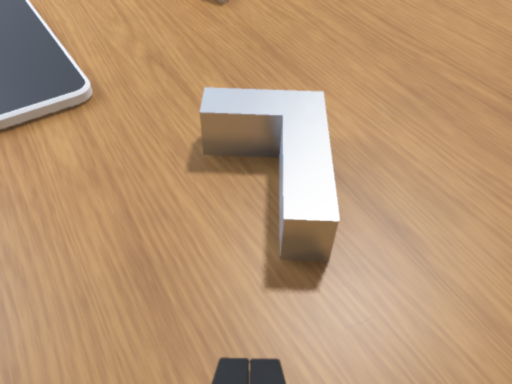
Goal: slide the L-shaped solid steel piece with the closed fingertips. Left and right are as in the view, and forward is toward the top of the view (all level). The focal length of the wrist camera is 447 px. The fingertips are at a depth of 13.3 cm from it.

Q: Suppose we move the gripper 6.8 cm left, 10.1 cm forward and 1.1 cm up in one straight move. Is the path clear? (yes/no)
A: yes

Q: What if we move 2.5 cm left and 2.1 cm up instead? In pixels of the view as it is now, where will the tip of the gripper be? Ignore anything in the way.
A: (153, 350)

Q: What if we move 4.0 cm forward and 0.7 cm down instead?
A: (249, 278)

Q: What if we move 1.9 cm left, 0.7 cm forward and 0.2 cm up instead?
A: (187, 355)

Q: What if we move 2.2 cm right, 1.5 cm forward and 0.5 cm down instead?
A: (315, 340)

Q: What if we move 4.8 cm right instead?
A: (409, 382)
